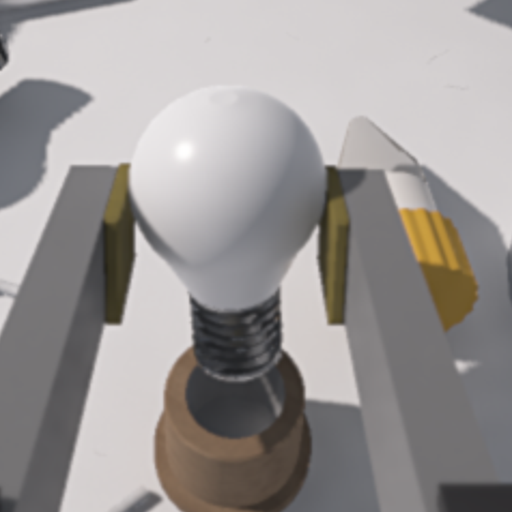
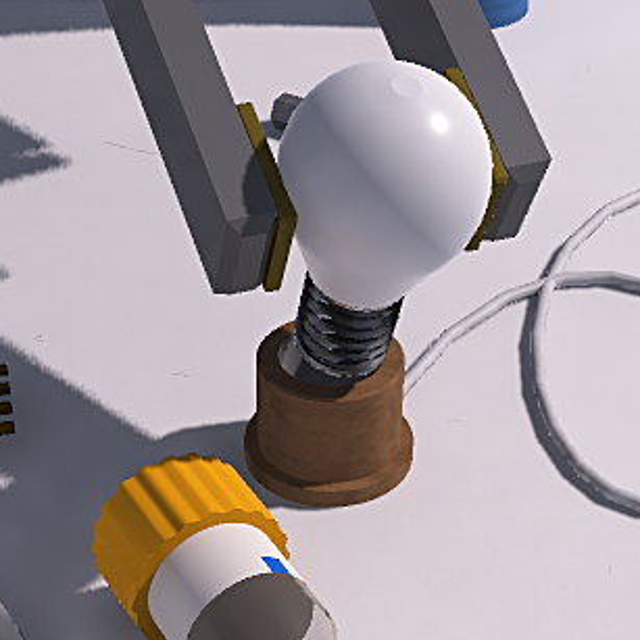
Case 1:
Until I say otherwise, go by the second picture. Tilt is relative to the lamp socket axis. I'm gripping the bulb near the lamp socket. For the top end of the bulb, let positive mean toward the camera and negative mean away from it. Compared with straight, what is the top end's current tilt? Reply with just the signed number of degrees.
11.6
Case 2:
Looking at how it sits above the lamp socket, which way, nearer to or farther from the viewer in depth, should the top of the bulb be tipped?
Away from the viewer
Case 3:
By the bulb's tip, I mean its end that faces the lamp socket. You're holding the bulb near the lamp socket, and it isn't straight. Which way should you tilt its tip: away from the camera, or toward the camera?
toward
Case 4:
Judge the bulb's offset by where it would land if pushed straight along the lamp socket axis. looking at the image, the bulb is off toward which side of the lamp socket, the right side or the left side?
the right side
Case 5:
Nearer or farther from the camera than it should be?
nearer
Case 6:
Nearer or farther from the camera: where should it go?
farther
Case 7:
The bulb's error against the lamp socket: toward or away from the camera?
Toward
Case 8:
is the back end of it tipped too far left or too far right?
right
